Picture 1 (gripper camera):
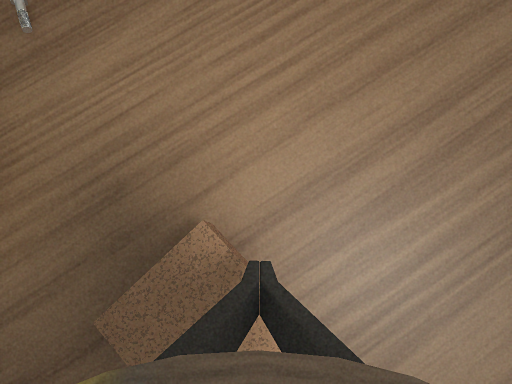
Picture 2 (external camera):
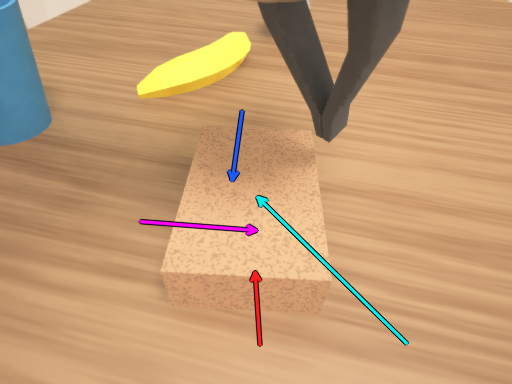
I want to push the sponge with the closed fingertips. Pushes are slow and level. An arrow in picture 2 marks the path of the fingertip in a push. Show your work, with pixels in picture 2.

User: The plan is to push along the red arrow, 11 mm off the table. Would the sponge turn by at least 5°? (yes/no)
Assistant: Center of mass: [252, 205]
Path: [259, 344] to [255, 272]
Looking along the push, its line passes 1 mm left of the center of mass.
That leaves almost no lever to turn it.
Answer: no
